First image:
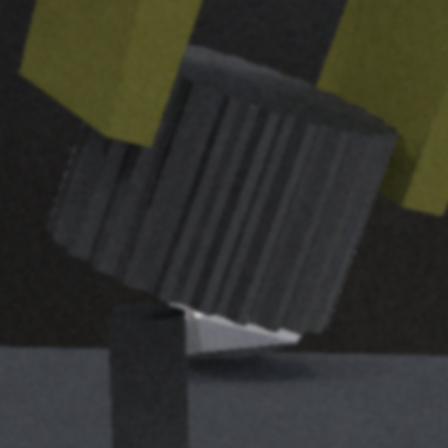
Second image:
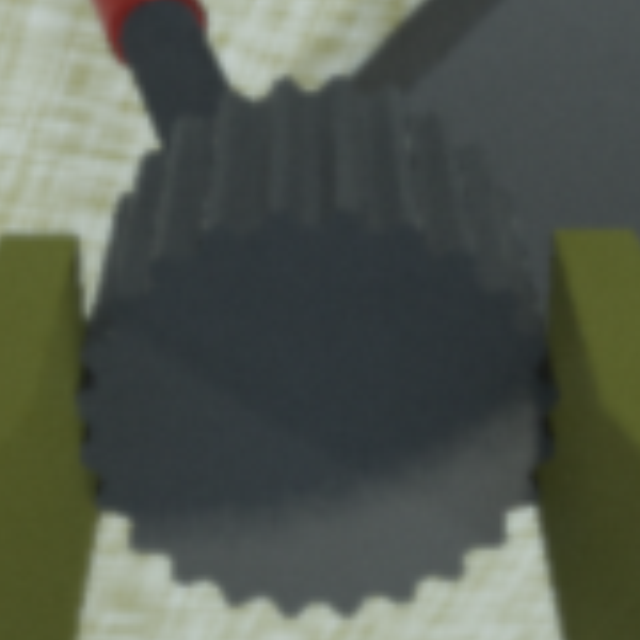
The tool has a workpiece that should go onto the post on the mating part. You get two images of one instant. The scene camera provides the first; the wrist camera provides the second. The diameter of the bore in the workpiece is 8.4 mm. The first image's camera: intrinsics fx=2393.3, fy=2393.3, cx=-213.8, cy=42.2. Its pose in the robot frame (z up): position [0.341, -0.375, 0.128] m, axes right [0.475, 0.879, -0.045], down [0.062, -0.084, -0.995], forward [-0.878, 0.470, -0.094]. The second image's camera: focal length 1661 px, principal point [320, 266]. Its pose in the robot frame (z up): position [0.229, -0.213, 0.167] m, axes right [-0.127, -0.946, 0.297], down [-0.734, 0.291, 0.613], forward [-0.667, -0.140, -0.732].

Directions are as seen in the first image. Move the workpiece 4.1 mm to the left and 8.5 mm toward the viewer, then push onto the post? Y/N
No. That move goes the wrong way. Swing the workpiece's back end 21° to the left and 2° away from the viewer, pivoting on its leading end. Move the workpiece 4.1 mm to the left and 8.5 mm away from the viewer. Then push it straight on.
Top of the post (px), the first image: [146, 312]
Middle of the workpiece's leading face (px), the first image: [186, 273]
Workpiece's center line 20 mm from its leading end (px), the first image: [252, 87]
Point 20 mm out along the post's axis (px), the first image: [140, 122]
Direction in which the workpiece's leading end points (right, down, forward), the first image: [-0.30, 0.94, 0.18]
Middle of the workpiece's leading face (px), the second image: [314, 267]
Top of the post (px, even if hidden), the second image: [285, 317]
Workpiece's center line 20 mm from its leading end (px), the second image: [315, 423]
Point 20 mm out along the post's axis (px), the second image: [368, 504]
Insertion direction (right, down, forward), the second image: [-0.30, -0.61, 0.73]
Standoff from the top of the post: 5.7 mm
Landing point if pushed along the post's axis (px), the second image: [291, 220]
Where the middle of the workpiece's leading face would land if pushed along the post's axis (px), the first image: [188, 329]
